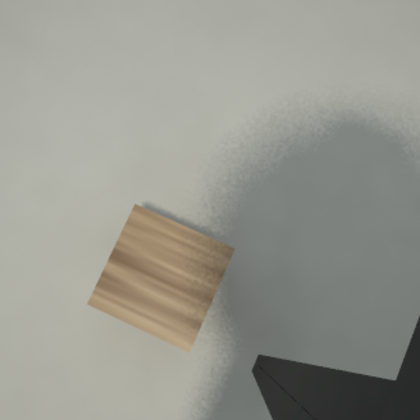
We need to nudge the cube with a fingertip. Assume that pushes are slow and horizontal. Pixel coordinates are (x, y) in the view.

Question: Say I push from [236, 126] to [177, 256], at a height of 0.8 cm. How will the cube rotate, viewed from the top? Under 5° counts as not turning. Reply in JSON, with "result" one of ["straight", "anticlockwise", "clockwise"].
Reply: {"result": "straight"}
